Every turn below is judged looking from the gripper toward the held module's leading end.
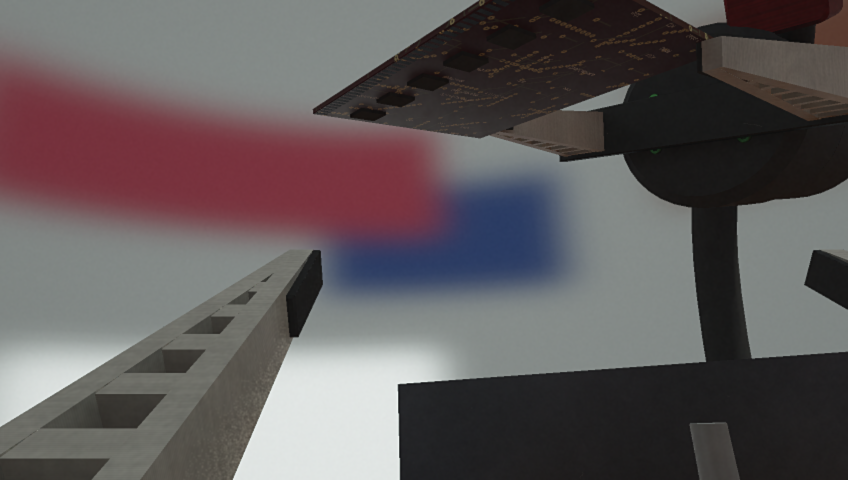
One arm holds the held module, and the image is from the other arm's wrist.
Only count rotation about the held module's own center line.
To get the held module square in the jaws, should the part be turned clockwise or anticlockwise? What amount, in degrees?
Anticlockwise, 6°
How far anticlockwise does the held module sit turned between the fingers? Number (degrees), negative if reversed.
-6
